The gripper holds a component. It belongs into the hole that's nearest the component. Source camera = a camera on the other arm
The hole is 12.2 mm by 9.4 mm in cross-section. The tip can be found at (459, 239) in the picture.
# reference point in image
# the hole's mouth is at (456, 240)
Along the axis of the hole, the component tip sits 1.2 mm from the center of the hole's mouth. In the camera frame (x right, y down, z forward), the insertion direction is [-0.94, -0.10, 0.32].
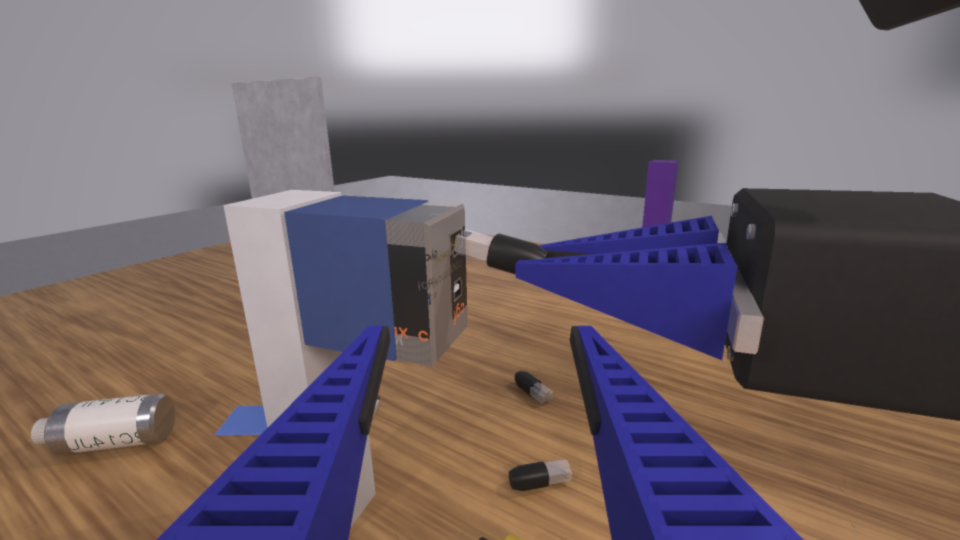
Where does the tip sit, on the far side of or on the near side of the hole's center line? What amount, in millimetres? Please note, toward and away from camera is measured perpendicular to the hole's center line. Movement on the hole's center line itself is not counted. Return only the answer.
far side, 1 mm
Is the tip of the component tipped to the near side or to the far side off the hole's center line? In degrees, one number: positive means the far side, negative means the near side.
-3.3
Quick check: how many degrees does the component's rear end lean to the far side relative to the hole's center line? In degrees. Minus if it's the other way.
3.3
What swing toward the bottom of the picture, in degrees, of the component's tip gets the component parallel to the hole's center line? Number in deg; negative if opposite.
10.9
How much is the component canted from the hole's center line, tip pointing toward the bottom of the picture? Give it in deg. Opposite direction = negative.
-10.9
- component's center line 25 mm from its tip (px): (515, 256)
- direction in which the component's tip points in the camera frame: [-0.93, -0.28, 0.25]
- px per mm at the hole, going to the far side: 0.9
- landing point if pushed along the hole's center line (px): (456, 239)
